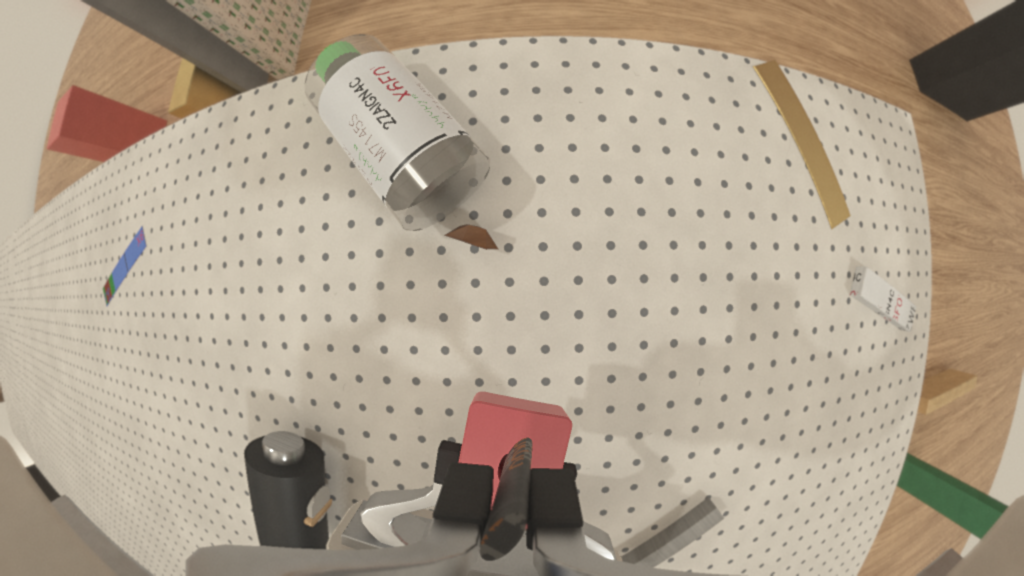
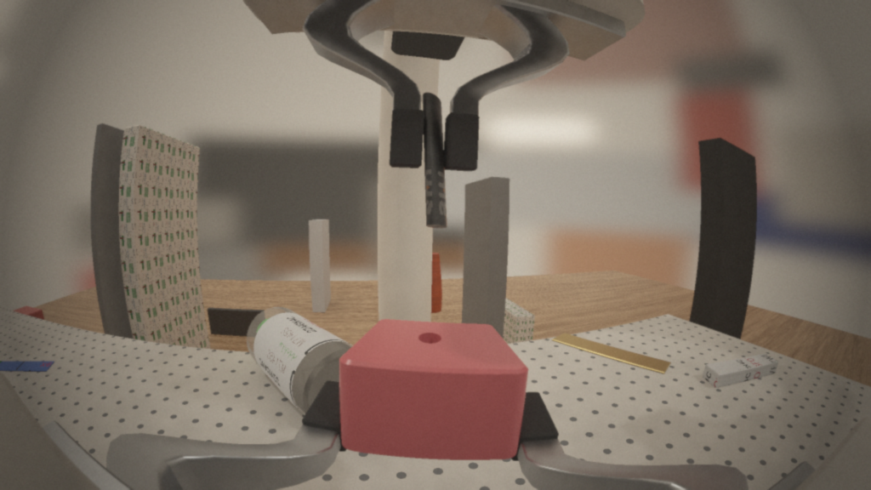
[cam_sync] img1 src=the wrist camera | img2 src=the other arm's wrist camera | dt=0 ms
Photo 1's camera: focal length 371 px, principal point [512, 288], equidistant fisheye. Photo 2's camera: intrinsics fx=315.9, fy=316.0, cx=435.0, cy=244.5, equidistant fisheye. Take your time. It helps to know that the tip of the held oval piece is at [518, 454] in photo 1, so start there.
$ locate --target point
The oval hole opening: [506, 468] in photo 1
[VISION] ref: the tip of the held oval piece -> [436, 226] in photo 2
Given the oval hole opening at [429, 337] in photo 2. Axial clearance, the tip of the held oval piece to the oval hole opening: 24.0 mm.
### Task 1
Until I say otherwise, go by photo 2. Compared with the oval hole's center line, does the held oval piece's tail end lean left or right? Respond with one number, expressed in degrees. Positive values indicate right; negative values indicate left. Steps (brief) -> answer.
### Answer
Tip at [436, 226]
30 mm back along its center line: [432, 113]
If it were straight, that would be at [442, 114]
The difference has a component of 10.1 px left
At about 3.81 px/mm, that's 10.1 / 3.81 = 2.7 mm
Its tail end leans asin(2.7 / 30) = 5° that way, so its tip points right
=> -5
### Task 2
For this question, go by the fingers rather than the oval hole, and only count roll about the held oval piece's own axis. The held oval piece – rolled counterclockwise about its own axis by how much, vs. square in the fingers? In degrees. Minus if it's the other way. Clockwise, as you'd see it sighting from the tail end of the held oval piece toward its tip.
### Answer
-29
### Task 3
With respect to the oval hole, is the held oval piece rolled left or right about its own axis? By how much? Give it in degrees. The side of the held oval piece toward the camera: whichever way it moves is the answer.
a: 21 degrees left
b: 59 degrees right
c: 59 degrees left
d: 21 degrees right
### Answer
a
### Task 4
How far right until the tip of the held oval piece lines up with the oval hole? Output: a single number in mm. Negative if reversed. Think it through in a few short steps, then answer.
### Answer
Tip at [436, 226], oval hole at [429, 337]
Gap along the axis ≈ 24.0 mm
Pushed straight in, it lands at [431, 325]
Its miss has a component of 1.3 px right
Scale that way ≈ 4.5 px/mm
Offset = 1.3 / 4.5 = 0.3 mm
=> -0.3
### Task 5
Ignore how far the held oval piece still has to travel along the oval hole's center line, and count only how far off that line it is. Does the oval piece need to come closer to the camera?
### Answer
Yes.
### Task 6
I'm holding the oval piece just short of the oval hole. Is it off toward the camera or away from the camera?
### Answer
It's off away from the camera.
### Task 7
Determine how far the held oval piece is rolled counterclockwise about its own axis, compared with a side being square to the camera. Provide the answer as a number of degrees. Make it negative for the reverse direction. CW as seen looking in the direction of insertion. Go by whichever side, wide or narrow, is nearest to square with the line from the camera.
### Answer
-21
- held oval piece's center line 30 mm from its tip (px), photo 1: [505, 522]
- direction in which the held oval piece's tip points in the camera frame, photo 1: [0.08, 0.11, 0.99]
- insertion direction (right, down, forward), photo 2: [-0.05, 1.00, -0.06]
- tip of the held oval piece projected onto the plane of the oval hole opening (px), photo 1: [516, 425]
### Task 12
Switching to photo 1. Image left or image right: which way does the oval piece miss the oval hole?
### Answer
Image right
